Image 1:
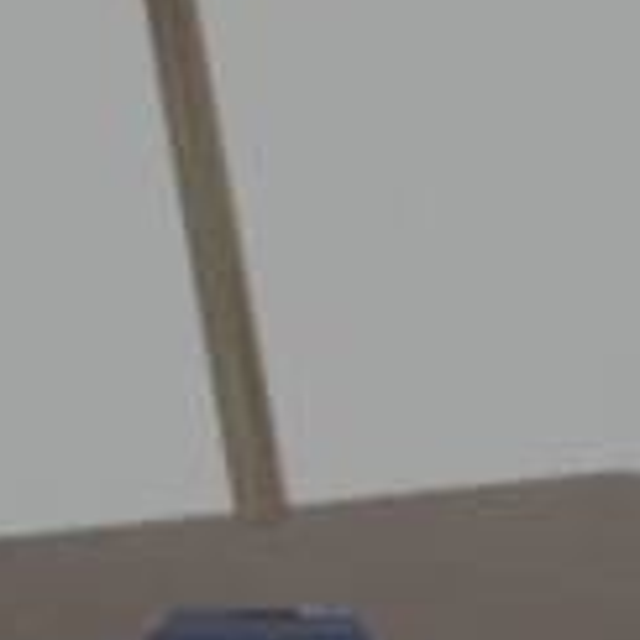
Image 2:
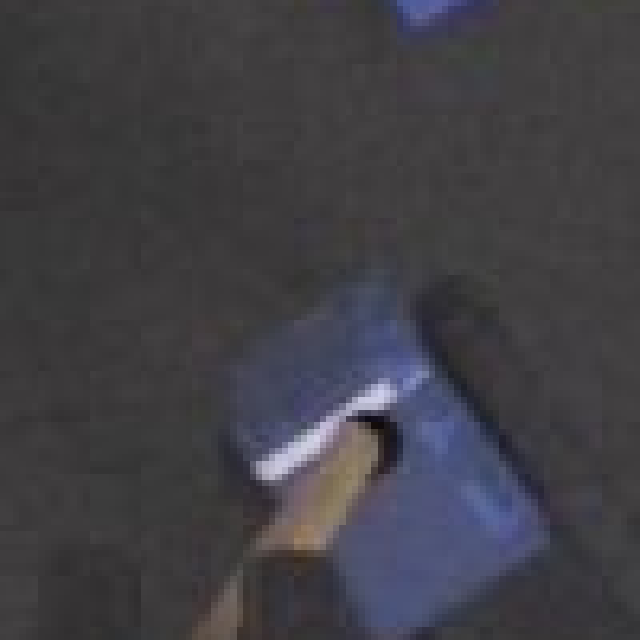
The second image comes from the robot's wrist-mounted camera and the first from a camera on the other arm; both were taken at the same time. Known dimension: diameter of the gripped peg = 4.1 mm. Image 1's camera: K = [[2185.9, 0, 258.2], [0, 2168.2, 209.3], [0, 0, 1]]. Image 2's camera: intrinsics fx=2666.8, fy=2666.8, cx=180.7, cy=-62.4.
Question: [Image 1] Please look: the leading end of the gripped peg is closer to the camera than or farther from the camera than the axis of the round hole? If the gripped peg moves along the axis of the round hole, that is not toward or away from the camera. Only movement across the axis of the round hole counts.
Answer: Farther
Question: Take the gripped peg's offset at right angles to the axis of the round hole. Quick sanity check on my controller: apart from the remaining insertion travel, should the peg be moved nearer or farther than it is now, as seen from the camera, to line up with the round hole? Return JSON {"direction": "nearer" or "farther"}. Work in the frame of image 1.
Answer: {"direction": "nearer"}
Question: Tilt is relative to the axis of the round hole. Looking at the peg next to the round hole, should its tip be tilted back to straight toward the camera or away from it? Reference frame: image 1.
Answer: Its tip should be tilted back away from the camera.
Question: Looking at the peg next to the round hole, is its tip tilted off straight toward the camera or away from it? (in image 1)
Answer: Its tip is tilted off toward the camera.
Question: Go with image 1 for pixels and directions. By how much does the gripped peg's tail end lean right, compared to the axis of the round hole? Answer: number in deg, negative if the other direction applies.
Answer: -10
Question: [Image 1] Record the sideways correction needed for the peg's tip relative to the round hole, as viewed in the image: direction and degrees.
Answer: Left, 10°
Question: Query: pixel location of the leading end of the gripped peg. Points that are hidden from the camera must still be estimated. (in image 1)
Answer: (264, 522)
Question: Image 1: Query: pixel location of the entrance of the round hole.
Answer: (268, 614)
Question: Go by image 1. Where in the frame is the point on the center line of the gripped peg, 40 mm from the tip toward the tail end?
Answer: (174, 21)
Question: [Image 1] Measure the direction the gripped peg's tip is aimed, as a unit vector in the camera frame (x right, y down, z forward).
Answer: [0.18, 0.97, -0.19]
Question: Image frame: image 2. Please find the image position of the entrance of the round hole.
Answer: (367, 444)
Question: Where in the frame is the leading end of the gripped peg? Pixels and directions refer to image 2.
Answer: (352, 448)
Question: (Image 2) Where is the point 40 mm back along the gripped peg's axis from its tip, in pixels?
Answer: (244, 618)
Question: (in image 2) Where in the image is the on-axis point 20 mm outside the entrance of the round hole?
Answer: (377, 514)
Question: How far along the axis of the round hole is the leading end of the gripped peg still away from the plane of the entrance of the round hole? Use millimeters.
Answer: 6.7 mm
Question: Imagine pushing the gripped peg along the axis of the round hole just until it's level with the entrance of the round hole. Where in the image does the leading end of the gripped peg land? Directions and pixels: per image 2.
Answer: (350, 427)
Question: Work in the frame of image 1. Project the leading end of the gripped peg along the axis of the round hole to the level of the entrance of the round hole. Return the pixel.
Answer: (263, 612)
